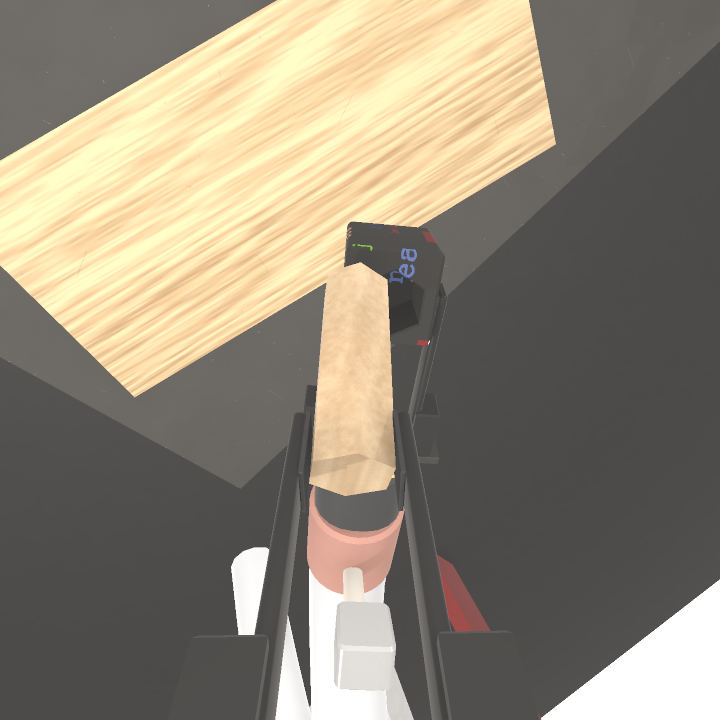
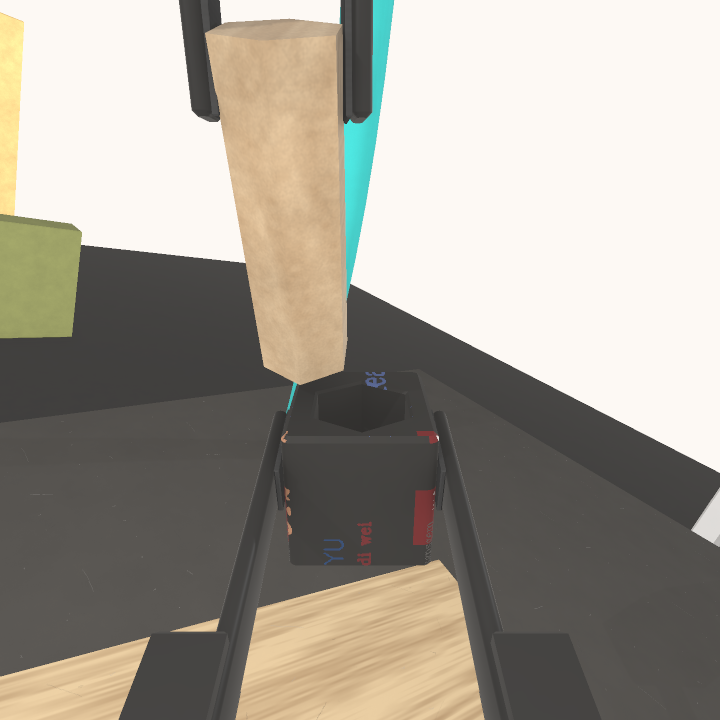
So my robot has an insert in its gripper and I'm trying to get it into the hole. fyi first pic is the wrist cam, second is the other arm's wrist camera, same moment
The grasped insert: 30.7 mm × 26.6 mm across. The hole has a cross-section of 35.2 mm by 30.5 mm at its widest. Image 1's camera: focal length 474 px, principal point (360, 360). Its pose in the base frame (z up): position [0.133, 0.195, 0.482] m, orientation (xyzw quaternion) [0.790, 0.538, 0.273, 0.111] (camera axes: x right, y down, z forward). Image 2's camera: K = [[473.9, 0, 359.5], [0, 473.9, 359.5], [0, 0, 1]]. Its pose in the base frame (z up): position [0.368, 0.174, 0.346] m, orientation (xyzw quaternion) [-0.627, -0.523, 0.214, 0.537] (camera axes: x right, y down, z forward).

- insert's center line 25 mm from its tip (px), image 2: (301, 292)
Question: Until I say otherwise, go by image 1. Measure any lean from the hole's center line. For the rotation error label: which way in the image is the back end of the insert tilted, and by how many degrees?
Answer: Left, 4°
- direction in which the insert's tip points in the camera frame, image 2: [-0.01, 0.74, 0.67]
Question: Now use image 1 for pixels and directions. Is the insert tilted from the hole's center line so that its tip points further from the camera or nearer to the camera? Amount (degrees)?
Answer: 20° nearer
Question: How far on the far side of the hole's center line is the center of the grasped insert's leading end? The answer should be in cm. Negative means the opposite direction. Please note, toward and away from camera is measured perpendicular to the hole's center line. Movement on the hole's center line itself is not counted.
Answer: -1.57
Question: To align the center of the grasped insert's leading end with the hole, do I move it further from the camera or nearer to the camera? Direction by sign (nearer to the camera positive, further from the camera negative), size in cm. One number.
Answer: -1.57
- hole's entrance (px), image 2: (361, 403)
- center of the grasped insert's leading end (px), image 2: (306, 353)
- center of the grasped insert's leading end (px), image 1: (355, 289)
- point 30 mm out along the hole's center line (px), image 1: (396, 331)
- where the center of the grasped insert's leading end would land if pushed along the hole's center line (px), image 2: (308, 388)
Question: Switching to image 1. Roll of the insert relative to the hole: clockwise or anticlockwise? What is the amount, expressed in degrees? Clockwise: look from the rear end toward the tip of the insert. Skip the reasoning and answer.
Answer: 3° clockwise
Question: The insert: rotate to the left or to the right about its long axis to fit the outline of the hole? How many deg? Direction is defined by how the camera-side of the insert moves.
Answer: 3° left
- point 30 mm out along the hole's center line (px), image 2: (361, 316)
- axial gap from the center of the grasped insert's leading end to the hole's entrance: 1.33 cm
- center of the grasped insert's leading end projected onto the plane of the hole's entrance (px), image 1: (355, 279)
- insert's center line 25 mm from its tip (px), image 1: (354, 328)
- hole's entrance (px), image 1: (391, 305)
